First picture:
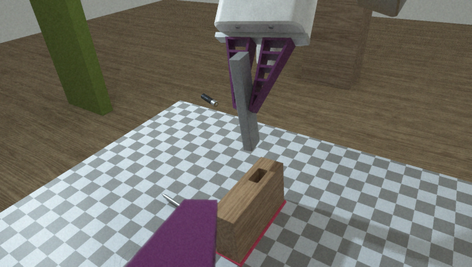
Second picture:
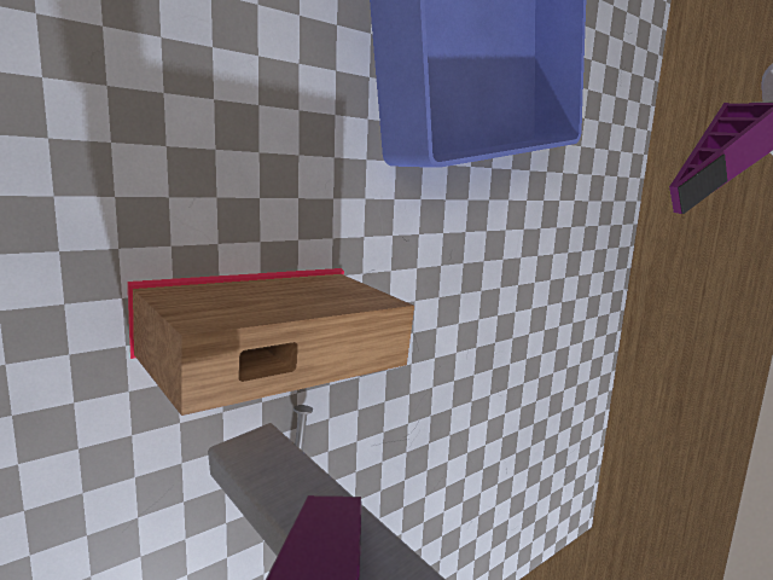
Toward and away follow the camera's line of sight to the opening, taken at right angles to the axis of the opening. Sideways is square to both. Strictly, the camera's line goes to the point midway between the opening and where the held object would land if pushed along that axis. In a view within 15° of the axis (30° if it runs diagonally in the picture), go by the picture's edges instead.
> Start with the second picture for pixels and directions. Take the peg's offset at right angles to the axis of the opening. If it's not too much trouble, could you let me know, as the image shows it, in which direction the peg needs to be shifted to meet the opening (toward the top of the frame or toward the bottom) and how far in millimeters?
Toward the top of the frame, 25.0 mm
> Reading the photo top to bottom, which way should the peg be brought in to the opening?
Toward the top
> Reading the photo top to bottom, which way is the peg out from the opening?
Toward the bottom
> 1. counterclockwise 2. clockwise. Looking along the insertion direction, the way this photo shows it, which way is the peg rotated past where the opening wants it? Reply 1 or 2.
1
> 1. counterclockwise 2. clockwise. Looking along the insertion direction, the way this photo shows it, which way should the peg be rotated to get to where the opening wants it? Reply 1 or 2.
2
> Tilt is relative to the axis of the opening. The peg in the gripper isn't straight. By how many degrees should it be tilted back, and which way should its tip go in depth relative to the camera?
3°, tip away from the camera
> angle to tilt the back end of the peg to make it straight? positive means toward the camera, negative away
+3°
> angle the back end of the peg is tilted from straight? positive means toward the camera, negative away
-3°
